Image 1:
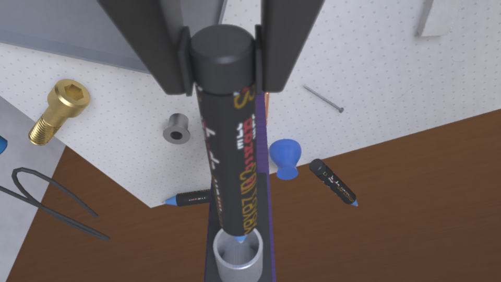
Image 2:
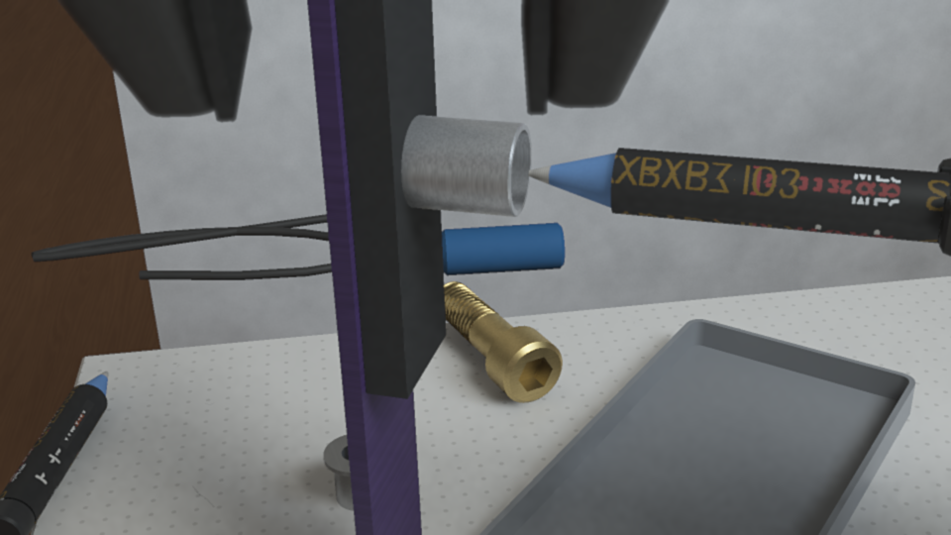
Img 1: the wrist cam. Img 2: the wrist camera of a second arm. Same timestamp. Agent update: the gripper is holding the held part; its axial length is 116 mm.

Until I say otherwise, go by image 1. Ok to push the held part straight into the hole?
Yes. It's lined up and straight, so slide it straight in.
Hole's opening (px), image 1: (238, 244)
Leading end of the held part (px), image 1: (240, 241)
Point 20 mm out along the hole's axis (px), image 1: (236, 225)
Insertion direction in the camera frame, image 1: [0.02, 0.66, 0.75]
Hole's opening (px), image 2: (521, 170)
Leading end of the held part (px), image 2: (529, 173)
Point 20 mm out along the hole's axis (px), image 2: (594, 176)
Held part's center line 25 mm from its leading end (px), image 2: (621, 181)
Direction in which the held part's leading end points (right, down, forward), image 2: [-0.96, -0.10, 0.26]
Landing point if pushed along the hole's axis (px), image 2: (519, 172)
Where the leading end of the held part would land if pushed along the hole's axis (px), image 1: (241, 244)

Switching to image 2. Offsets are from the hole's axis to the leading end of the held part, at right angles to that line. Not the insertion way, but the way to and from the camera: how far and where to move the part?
1.4 mm farther from the camera

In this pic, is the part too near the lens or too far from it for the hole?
Too near
